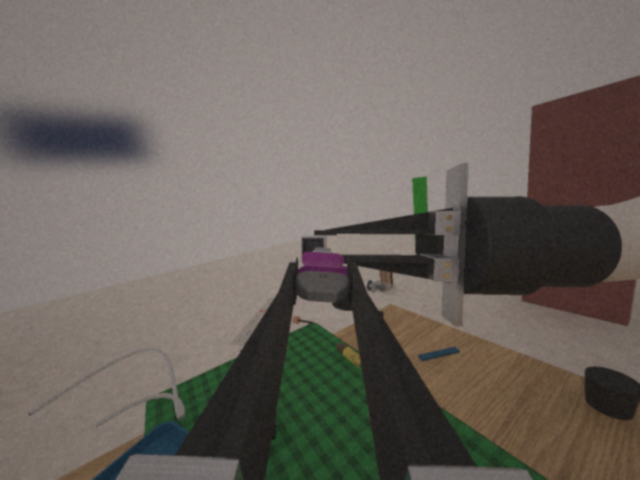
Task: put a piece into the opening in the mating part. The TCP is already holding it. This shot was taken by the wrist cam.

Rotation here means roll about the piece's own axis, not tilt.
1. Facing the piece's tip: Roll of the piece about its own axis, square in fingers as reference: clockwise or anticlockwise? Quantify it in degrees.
3° anticlockwise
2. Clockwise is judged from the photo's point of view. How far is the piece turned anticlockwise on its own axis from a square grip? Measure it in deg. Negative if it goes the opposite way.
-3
